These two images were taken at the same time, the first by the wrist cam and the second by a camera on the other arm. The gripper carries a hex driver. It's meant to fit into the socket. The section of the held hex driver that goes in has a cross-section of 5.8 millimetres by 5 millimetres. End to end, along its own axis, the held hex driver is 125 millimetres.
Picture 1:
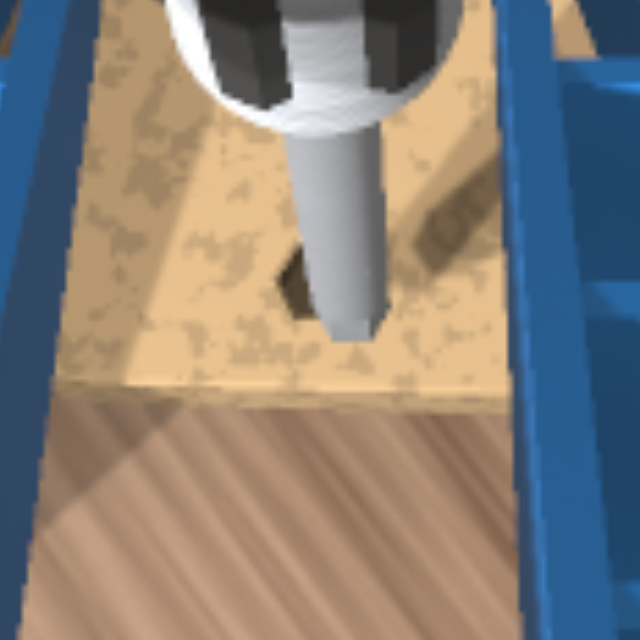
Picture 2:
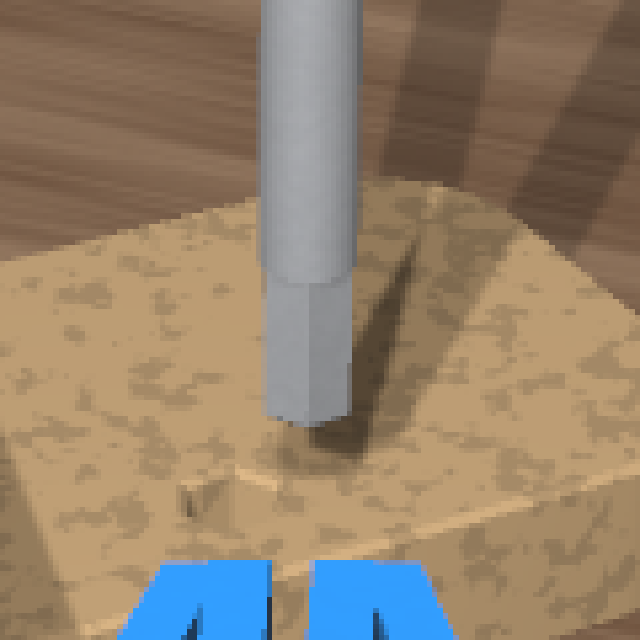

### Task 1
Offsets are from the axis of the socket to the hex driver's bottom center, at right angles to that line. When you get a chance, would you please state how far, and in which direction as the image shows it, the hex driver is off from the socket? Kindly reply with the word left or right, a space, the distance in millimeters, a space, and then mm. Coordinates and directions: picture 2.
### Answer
right 4 mm
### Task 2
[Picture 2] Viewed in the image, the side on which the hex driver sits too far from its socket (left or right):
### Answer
Right
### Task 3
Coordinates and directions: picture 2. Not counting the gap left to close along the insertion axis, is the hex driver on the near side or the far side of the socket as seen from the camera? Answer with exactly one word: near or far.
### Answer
near
